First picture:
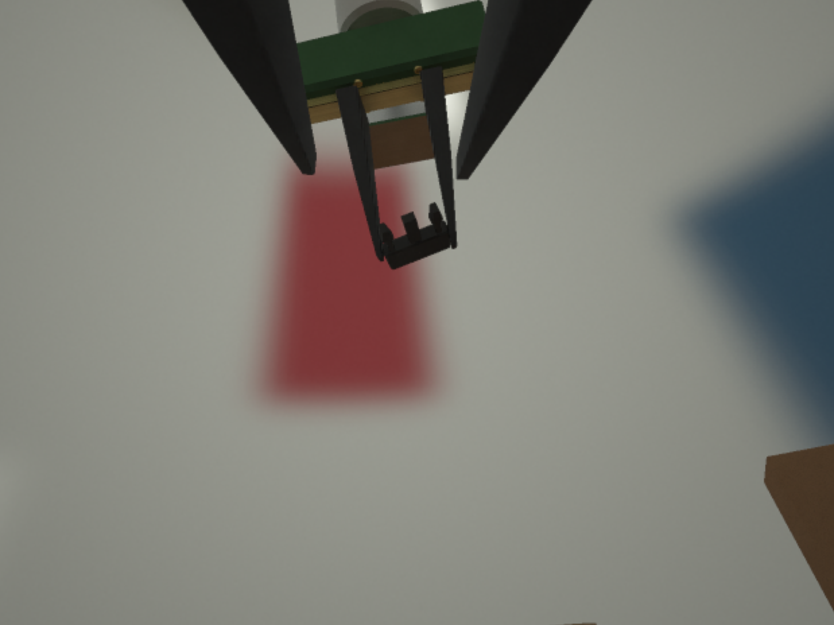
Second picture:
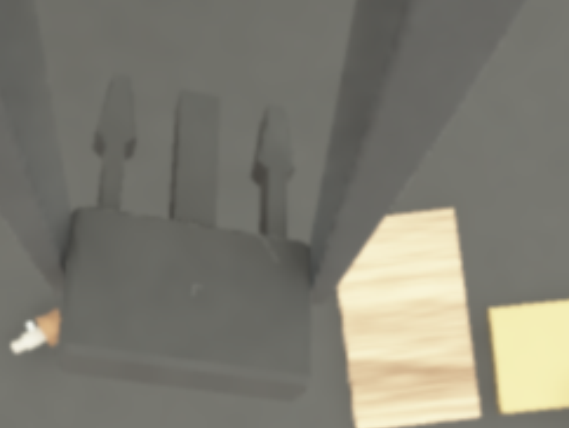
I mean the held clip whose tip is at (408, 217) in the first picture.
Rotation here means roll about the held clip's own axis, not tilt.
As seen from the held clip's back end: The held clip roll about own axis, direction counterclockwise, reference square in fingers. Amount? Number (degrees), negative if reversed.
-12.3
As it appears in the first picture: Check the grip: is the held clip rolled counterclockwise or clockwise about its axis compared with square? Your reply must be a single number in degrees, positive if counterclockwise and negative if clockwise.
12.3
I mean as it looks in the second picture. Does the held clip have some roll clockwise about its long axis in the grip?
yes
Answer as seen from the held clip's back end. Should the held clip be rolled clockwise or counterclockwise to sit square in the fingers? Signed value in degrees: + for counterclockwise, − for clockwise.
12.3
